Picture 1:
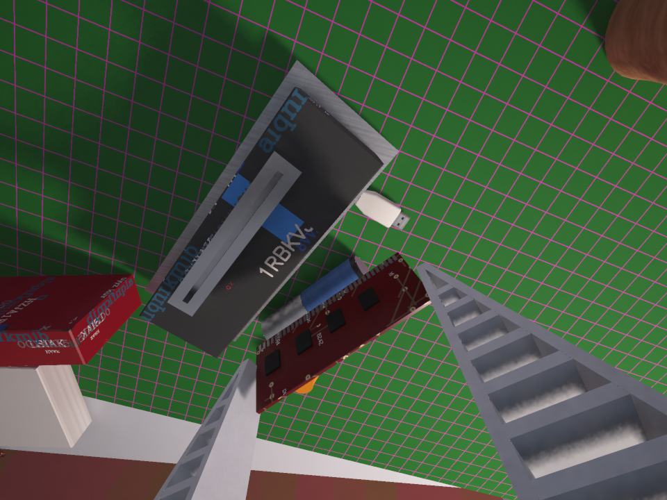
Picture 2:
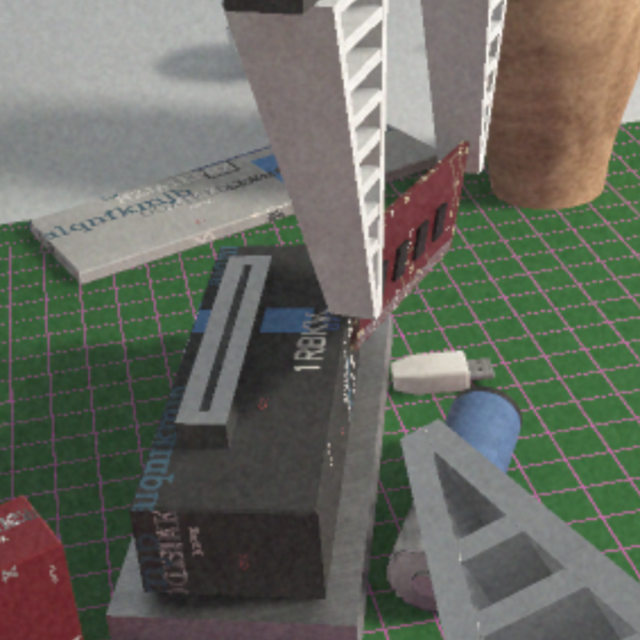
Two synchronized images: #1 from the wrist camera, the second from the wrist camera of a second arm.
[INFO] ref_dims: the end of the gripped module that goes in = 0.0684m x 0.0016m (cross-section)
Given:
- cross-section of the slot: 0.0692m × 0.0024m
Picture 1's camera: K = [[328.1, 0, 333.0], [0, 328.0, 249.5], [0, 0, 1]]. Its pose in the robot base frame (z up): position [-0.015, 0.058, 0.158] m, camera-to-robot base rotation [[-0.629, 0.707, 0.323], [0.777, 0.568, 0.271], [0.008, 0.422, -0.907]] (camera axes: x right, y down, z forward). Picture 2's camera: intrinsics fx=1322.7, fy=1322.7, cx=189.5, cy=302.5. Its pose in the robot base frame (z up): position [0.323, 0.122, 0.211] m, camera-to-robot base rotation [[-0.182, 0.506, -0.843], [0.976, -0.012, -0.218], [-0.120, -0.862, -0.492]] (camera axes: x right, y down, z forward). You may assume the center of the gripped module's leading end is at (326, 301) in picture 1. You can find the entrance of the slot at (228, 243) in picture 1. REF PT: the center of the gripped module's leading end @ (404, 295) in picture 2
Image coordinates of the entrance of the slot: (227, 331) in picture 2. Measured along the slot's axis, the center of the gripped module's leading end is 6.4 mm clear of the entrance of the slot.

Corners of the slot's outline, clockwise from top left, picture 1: (276, 171), (282, 175), (188, 303), (182, 299)
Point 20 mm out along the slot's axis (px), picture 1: (211, 267)
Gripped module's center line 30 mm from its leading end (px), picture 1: (343, 358)
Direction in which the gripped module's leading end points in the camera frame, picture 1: [-0.20, -0.45, 0.87]
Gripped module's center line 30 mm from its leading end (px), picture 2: (423, 179)
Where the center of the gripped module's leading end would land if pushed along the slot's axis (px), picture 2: (405, 317)
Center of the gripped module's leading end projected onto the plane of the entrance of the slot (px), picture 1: (326, 293)
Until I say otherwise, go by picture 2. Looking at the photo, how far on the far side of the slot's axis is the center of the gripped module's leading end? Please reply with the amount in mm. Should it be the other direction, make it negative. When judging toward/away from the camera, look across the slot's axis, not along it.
-0.6
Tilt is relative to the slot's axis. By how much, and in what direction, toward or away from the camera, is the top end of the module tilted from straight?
3° away from the camera
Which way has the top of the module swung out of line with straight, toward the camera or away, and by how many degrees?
Away from the camera, 3°
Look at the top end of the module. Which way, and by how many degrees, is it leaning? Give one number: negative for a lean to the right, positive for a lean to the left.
-11°
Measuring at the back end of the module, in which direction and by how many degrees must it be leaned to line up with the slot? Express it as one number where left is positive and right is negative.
+11°
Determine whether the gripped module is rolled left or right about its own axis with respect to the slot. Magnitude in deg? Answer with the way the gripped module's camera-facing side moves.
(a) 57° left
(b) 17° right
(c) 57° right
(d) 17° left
d
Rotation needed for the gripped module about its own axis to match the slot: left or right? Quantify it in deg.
Right, 17°
